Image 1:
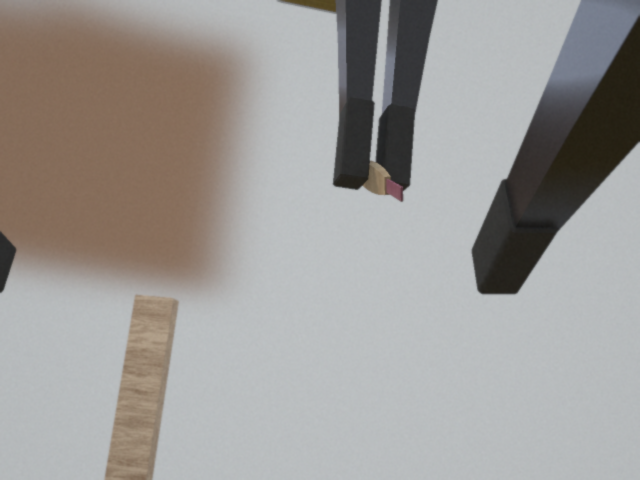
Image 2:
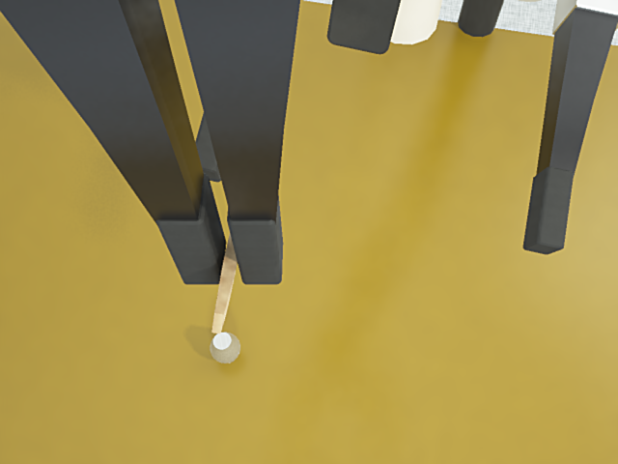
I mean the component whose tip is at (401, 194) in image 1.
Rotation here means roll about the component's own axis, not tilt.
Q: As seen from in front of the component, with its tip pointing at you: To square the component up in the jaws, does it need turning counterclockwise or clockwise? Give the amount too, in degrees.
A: 13 degrees clockwise
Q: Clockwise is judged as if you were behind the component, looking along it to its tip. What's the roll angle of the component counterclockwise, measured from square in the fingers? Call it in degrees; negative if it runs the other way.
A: -13
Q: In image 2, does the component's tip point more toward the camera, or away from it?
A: away
